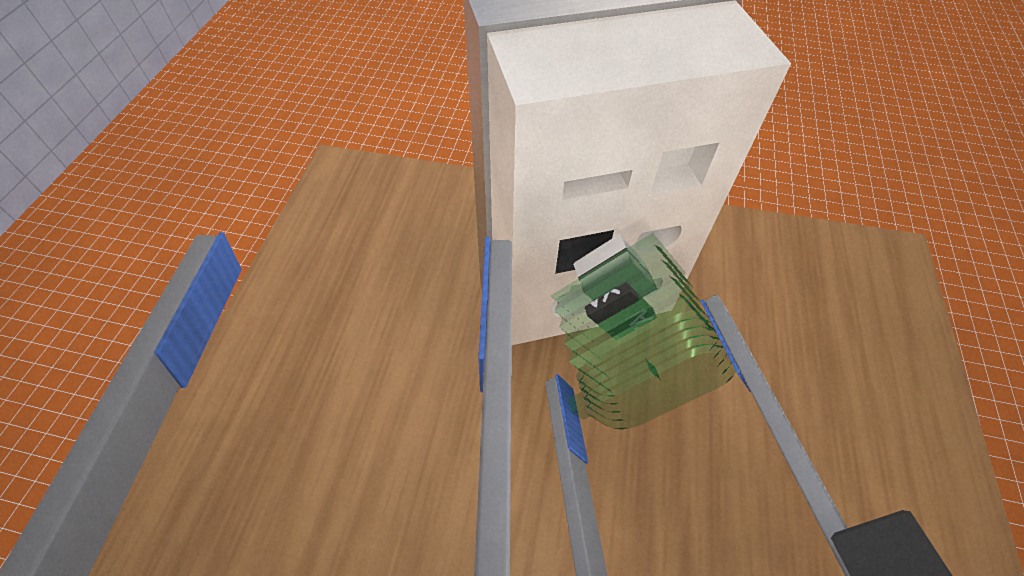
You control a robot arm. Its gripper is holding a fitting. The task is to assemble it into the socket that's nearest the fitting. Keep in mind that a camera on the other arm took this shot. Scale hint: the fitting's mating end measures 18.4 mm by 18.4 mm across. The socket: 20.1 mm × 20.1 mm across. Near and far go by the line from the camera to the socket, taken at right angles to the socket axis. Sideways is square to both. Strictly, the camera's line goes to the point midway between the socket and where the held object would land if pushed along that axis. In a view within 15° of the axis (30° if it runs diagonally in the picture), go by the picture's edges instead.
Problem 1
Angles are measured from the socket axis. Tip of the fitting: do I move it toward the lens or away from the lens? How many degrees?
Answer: Toward the lens, 9°
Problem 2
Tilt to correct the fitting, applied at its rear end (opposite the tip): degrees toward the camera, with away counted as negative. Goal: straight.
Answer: -9°
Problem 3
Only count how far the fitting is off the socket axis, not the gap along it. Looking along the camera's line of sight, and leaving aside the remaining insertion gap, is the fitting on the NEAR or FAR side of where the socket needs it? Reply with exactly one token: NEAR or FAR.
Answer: NEAR
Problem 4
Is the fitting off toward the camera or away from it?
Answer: toward
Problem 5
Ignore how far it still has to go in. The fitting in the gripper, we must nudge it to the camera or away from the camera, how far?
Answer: Away from the camera, 5.0 mm.
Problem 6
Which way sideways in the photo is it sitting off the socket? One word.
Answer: right
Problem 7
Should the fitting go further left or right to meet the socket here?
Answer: left
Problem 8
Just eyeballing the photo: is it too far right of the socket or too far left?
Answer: It's too far right.
